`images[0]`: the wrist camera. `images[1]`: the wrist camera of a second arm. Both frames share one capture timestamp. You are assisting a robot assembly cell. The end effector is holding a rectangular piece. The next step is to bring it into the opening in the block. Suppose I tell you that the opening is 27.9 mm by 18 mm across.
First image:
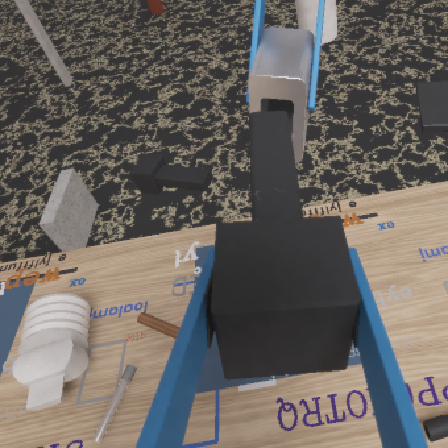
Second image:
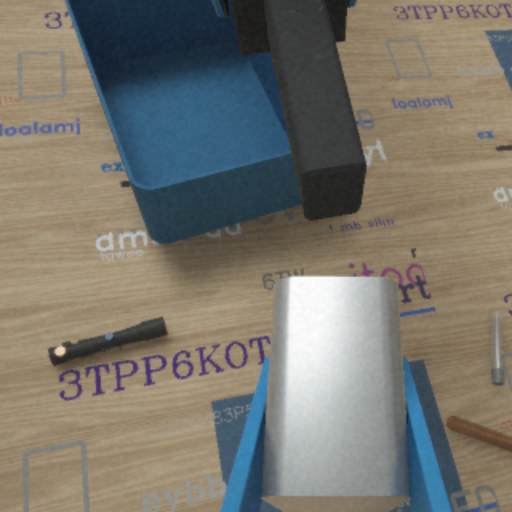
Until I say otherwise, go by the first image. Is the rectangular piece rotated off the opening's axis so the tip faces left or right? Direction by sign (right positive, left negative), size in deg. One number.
-10
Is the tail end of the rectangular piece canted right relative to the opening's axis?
Yes
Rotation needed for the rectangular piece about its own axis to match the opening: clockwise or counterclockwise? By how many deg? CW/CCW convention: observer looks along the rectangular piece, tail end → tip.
1° clockwise
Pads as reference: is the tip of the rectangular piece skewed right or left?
Left
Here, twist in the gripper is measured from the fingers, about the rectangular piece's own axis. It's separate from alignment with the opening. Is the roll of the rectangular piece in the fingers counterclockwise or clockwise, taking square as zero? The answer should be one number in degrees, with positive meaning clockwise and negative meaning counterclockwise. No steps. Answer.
0
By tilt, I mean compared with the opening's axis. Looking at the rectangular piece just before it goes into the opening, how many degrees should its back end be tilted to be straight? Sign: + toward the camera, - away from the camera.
-10°
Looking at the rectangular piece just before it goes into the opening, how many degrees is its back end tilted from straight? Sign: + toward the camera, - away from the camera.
+10°
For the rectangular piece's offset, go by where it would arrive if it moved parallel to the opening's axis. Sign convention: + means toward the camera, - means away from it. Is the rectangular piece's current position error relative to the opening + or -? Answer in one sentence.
The error is +.
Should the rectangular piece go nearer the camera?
No
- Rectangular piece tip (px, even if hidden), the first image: (269, 134)
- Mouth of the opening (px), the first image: (276, 120)
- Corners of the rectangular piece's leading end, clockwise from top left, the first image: (251, 112), (285, 111), (285, 155), (254, 156)
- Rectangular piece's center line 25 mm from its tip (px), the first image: (272, 168)
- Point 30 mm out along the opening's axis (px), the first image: (268, 159)
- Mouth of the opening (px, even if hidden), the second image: (337, 322)
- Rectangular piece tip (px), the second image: (334, 196)
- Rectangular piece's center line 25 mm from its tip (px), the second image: (317, 123)
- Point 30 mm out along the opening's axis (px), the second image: (336, 233)
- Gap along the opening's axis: 31 mm
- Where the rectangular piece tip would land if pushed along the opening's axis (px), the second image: (334, 296)
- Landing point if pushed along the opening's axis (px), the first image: (278, 94)
